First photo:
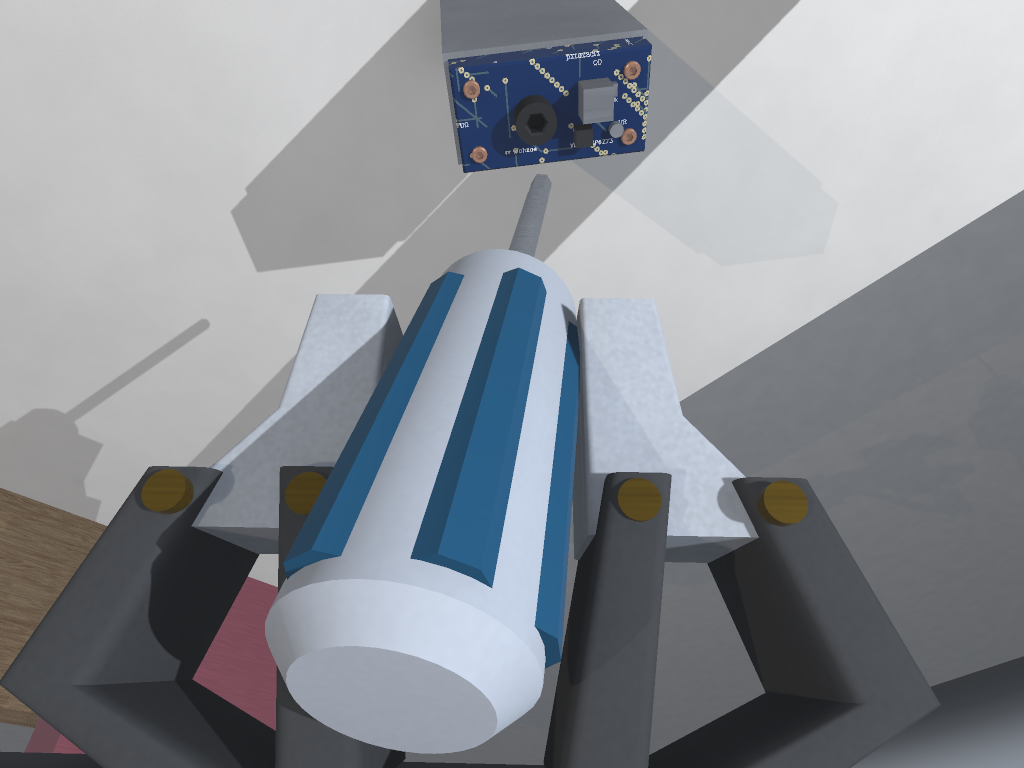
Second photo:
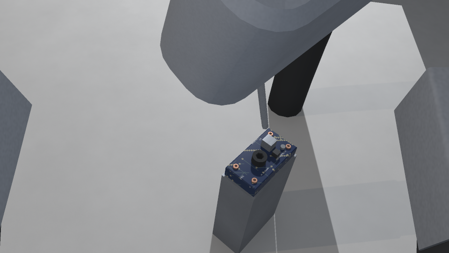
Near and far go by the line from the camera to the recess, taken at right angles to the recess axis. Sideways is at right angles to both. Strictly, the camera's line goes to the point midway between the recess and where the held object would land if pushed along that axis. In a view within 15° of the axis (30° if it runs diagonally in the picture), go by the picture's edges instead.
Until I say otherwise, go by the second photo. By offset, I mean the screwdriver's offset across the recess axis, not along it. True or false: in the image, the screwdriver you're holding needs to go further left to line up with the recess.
False
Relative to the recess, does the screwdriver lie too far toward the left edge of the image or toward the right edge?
It lies too far toward the left edge.
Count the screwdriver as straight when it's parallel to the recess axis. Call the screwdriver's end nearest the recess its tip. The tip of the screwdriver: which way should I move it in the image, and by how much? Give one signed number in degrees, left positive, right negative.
12°
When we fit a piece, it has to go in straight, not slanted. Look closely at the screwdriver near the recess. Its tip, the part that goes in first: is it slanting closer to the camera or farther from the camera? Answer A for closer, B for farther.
B
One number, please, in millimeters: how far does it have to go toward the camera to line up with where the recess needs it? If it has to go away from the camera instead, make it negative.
-3 mm
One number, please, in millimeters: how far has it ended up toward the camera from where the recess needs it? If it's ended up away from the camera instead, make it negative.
+3 mm
